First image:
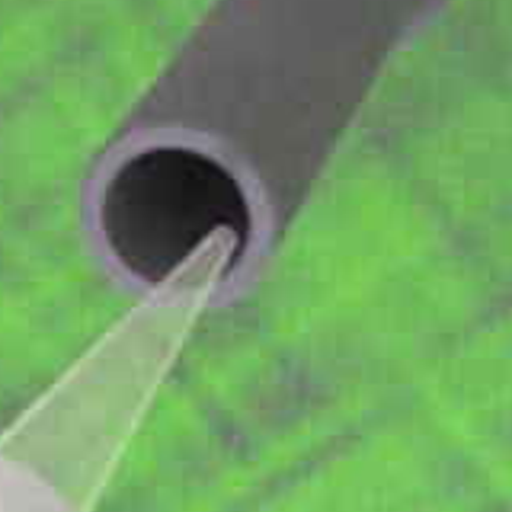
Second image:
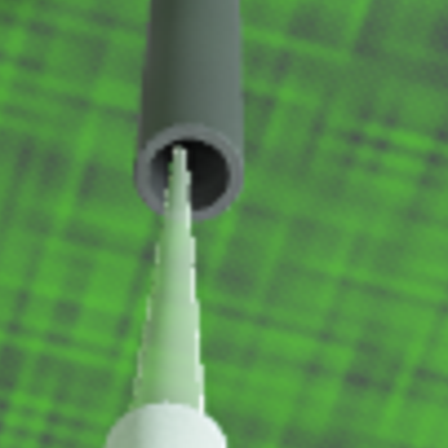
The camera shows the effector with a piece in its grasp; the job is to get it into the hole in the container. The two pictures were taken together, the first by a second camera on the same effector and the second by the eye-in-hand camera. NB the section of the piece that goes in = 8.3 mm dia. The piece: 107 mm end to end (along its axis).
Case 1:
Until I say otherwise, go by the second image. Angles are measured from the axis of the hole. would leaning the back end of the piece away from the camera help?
no
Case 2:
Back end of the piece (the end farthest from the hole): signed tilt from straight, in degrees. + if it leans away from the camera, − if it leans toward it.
2.2°
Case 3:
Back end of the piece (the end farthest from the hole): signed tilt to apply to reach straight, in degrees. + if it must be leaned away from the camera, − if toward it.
-2.2°
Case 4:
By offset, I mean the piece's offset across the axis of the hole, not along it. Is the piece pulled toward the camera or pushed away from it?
pulled
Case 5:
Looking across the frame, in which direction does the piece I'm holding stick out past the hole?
To the left.
